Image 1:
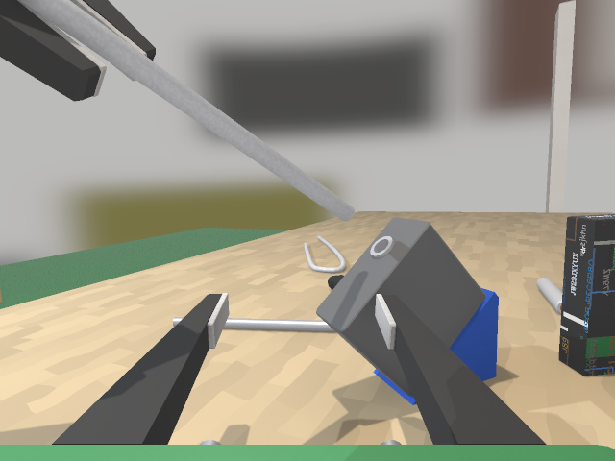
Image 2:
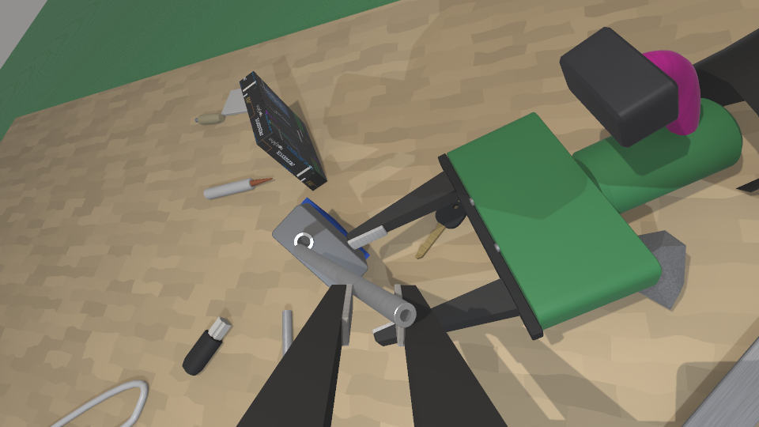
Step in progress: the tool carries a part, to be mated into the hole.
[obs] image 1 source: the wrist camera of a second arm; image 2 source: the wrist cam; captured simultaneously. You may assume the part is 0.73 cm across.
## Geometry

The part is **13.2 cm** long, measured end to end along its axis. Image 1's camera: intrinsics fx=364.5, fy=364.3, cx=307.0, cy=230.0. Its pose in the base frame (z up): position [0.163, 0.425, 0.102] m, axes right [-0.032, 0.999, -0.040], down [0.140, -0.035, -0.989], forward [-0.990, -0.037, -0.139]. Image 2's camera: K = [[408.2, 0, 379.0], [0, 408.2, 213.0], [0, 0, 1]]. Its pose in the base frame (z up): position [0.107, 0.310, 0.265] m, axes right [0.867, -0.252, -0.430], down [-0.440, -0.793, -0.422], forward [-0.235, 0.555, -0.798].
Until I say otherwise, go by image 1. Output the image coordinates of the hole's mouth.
x=381, y=245

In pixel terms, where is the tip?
x=347, y=214

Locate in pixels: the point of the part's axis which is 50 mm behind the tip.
x=261, y=153

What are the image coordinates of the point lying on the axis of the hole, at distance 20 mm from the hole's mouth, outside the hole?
x=355, y=216

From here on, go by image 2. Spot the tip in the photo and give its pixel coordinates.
x=299, y=250

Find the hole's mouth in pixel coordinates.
x=303, y=242

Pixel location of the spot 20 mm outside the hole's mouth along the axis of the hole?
x=300, y=246

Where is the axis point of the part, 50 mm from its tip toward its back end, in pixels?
x=324, y=265

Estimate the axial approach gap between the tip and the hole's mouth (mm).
22.7 mm

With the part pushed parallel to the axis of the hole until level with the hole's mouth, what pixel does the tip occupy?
x=303, y=245

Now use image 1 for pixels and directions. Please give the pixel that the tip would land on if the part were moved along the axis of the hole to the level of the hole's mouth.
x=377, y=247

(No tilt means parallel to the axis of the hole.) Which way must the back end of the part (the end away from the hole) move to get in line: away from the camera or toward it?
Away from the camera

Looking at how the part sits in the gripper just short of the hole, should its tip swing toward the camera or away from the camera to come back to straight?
Its tip should swing 17° toward the camera.

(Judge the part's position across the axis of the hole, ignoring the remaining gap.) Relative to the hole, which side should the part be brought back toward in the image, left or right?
Right

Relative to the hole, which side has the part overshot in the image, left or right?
Left

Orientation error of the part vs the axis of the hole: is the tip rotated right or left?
Right
